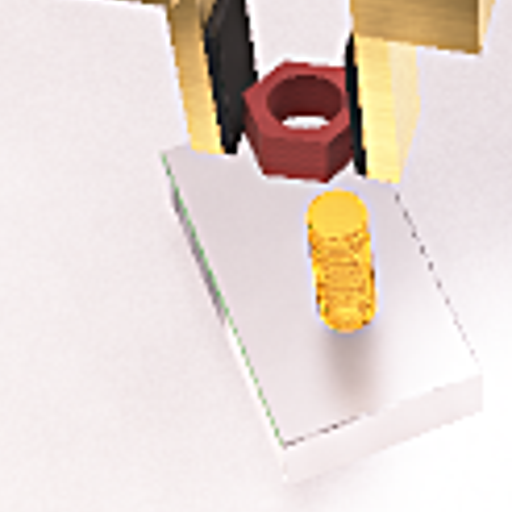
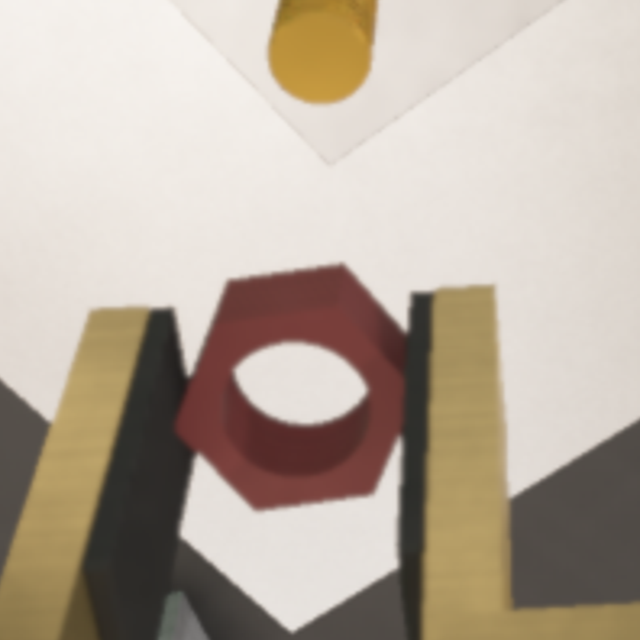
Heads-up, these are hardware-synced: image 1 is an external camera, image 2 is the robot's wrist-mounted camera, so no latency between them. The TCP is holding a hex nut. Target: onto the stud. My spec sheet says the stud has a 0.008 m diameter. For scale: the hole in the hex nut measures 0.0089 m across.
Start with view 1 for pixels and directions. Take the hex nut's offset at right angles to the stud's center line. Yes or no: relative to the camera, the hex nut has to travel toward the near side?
No

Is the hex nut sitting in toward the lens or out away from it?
in

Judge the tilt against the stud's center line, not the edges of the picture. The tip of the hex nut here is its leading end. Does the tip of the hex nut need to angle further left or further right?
Further right

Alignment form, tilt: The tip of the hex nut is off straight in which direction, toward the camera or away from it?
The tip is off straight by 9° toward the camera.

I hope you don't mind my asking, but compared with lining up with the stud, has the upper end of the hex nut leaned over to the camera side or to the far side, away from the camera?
Far side

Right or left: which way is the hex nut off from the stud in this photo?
It's off to the left.
